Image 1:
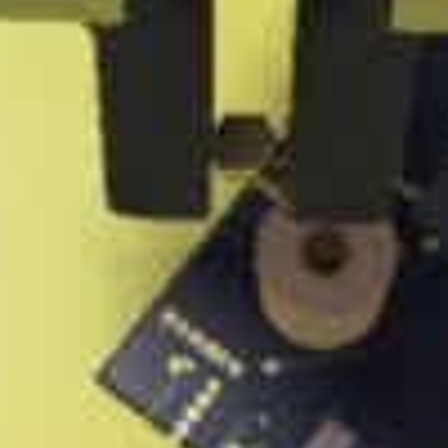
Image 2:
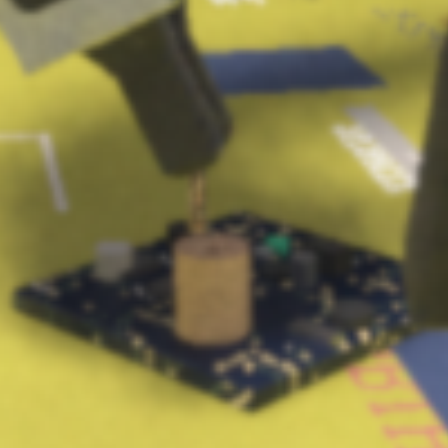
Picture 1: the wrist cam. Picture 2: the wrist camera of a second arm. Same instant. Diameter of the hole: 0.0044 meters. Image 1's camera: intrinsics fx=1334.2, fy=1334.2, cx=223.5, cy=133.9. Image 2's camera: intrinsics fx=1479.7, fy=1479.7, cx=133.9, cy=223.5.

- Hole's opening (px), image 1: (326, 248)
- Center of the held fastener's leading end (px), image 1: (308, 215)
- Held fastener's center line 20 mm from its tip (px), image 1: (246, 149)
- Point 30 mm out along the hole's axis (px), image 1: (339, 135)
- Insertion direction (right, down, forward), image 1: [0.04, 0.33, 0.94]
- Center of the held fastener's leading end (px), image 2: (198, 229)
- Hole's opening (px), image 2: (212, 246)
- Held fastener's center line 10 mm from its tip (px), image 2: (197, 177)
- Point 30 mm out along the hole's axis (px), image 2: (211, 68)
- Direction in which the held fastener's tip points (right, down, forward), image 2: [0.03, 0.83, 0.55]
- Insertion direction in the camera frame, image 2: [0.02, 0.94, 0.34]
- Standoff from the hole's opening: 3 mm
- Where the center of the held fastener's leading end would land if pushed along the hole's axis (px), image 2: (198, 249)
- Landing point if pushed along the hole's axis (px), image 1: (308, 226)
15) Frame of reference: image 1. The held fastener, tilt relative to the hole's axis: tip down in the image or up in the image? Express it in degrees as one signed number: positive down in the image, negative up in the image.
-1.5
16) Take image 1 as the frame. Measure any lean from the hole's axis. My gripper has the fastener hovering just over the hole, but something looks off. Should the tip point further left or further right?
Further left.
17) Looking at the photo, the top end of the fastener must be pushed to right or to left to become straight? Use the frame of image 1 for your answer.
right
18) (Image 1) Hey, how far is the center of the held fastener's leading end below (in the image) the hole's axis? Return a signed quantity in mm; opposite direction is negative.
-2
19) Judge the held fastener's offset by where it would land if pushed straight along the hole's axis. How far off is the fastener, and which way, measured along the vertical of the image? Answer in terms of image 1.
2 mm toward the top
